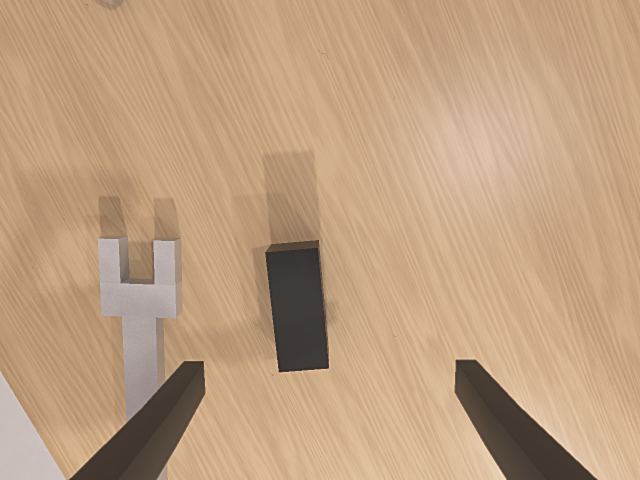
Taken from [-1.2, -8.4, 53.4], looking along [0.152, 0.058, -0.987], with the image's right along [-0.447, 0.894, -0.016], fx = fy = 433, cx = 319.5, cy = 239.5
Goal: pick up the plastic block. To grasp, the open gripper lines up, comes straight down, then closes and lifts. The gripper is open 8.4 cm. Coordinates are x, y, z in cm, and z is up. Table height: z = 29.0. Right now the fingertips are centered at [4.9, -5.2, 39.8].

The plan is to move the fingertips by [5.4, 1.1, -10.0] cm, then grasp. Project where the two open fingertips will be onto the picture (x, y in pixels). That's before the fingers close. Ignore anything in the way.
[232, 380] and [375, 379]

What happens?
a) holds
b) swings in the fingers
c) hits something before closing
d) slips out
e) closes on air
e
